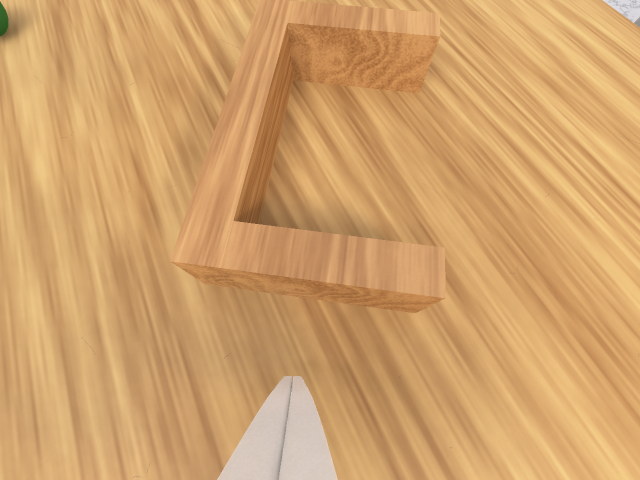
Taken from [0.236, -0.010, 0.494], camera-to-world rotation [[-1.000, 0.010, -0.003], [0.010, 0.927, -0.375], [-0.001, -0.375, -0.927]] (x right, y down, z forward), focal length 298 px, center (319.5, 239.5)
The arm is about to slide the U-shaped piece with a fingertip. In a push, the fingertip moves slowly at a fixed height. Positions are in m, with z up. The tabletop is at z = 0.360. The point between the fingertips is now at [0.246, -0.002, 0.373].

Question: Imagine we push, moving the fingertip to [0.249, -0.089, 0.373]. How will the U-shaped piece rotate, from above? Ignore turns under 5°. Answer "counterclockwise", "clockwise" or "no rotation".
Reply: no rotation

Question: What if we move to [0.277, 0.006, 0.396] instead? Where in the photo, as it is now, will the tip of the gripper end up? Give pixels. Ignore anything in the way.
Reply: [177, 418]
